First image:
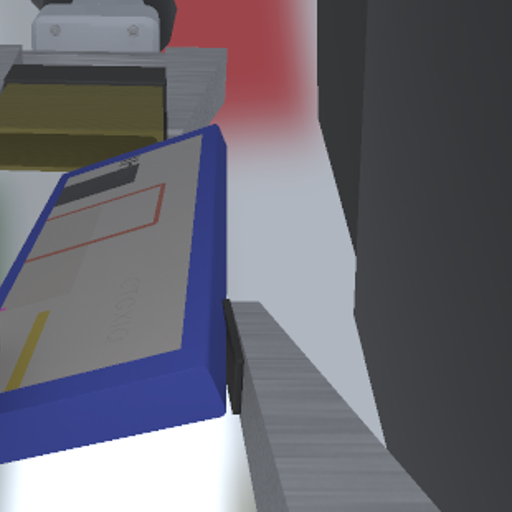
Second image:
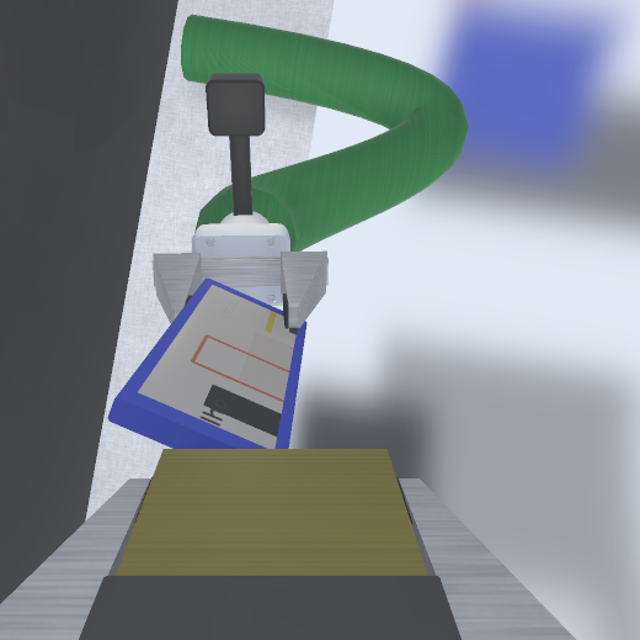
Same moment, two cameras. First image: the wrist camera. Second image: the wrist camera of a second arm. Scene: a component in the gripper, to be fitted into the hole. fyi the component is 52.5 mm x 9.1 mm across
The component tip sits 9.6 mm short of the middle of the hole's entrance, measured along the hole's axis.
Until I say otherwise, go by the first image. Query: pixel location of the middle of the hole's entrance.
(72, 151)

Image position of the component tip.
(141, 162)

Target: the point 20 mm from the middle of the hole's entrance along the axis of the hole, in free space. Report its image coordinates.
(63, 183)

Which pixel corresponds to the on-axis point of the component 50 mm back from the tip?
(113, 257)

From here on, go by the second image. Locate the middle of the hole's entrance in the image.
(275, 473)

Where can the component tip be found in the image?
(196, 445)

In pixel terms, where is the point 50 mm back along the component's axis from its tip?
(233, 356)

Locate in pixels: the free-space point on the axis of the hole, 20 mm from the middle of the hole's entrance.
(276, 428)

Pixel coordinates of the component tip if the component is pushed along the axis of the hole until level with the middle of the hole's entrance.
(190, 468)

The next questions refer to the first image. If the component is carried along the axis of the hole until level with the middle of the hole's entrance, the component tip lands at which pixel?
(142, 148)

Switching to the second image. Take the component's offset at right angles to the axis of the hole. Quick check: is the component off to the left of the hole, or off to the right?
It's off to the left.

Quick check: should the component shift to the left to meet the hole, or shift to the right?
It should shift to the right.

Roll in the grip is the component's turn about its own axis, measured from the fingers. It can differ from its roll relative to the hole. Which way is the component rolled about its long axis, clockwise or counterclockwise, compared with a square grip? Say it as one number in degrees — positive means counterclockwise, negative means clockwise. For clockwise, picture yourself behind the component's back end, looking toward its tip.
+23

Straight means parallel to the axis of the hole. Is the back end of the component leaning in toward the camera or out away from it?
toward

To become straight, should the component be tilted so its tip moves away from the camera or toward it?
It should be tilted so its tip moves toward the camera.

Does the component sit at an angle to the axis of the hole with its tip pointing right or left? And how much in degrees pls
left, 6°

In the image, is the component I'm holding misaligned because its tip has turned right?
No

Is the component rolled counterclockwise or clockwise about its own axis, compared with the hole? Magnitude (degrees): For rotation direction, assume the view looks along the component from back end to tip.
counterclockwise, 23°
